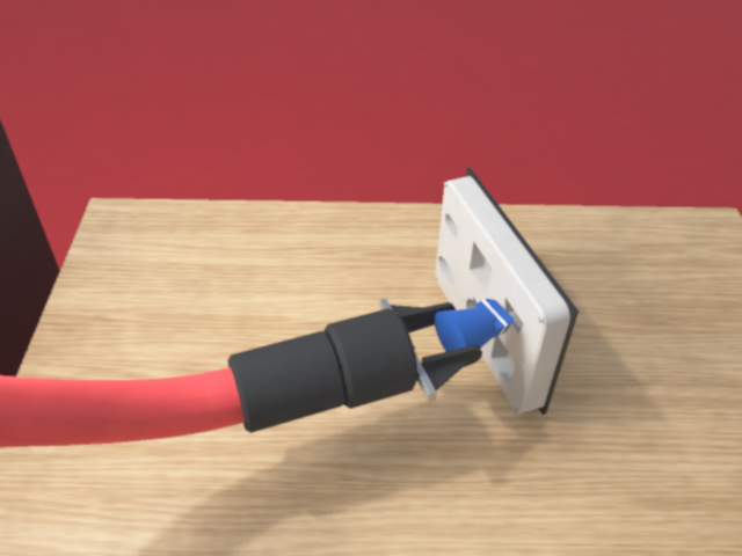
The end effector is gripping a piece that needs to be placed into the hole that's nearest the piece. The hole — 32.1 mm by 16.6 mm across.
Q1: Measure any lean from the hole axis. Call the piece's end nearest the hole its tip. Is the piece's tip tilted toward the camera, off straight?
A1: No.
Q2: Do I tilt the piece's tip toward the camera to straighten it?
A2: Yes.
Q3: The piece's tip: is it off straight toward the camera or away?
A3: Away, by 6°.
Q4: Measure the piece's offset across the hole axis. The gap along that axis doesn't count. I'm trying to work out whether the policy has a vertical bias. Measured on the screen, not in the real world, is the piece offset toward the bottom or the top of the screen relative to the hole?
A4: Top
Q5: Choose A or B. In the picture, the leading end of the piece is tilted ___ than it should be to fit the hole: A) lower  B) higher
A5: B
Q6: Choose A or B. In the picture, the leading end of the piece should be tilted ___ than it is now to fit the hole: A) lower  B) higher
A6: A
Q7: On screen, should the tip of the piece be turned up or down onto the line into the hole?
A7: down
